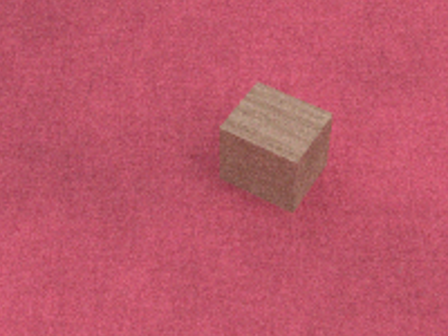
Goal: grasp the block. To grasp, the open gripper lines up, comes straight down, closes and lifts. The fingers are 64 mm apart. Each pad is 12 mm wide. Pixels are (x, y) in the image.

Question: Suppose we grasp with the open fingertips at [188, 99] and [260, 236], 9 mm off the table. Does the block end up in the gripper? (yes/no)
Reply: no
